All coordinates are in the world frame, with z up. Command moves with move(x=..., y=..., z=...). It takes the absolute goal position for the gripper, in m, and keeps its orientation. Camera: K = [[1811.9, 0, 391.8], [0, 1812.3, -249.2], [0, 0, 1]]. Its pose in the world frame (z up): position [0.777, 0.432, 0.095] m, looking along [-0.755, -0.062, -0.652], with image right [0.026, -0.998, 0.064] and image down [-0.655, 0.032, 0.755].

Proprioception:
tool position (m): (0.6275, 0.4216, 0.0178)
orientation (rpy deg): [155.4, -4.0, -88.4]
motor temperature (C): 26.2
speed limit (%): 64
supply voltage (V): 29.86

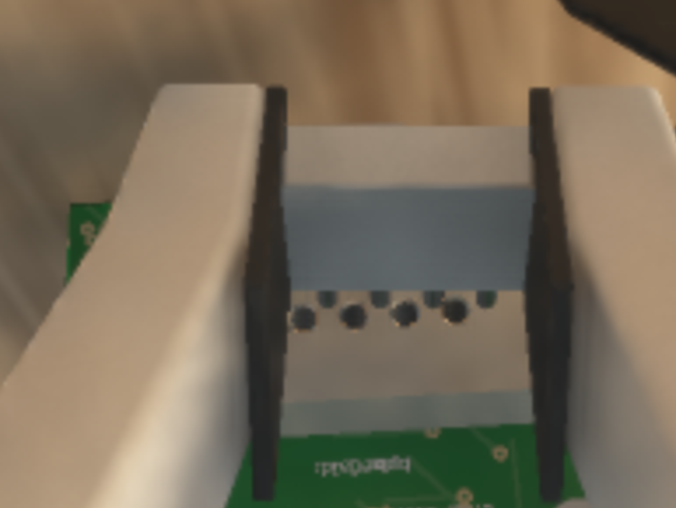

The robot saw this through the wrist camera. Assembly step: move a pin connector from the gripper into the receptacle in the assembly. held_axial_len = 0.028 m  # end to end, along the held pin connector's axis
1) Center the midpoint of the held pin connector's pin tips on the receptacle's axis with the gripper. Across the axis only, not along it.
move(x=0.6275, y=0.4239, z=0.0156)
